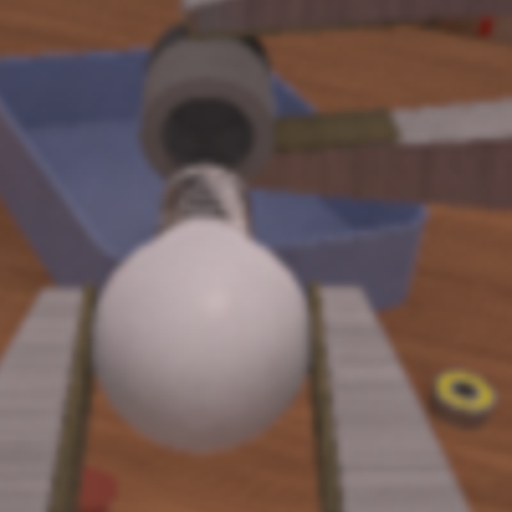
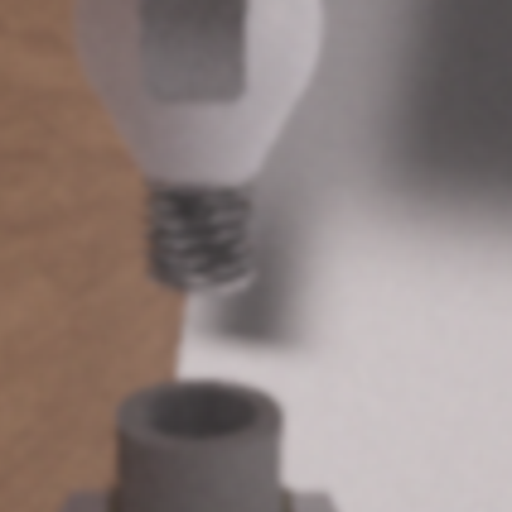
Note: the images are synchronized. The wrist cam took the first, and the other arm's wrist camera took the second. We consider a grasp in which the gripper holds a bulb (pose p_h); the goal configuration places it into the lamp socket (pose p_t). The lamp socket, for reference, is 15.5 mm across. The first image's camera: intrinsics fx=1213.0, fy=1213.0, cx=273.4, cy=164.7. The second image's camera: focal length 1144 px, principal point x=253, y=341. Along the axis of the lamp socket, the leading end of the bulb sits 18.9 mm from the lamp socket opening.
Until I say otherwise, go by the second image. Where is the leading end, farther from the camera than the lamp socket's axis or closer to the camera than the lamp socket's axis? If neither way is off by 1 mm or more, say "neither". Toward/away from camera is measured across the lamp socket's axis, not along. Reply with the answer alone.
neither
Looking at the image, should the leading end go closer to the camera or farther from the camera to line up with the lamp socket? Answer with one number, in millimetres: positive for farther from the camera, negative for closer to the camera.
0.0
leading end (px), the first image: x=205, y=203
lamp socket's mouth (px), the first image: x=207, y=137
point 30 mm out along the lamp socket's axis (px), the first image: x=204, y=247
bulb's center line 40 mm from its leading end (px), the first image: x=200, y=388
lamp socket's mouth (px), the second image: x=199, y=412
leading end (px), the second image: x=199, y=277
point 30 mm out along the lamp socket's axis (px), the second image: x=198, y=192
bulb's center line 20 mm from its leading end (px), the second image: x=198, y=119
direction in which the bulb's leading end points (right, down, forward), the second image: [-0.01, 0.92, 0.38]
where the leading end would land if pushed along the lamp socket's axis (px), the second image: x=199, y=412
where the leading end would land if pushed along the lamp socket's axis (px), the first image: x=207, y=137
